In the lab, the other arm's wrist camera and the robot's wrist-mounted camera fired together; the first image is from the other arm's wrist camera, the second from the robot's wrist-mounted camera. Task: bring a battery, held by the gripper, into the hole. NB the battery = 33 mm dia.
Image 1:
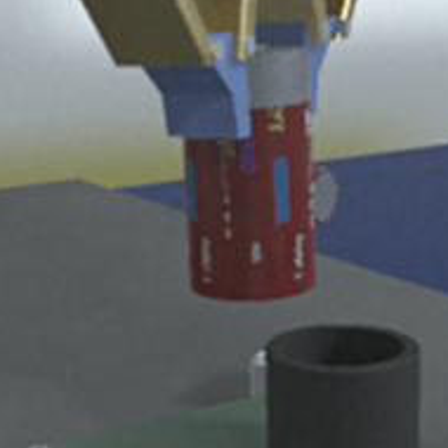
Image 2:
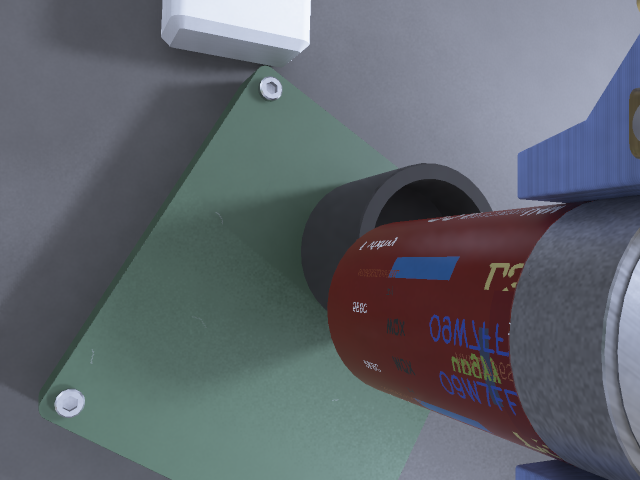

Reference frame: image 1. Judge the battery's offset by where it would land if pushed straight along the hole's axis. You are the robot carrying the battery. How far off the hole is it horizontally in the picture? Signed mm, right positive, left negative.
-23.0 mm
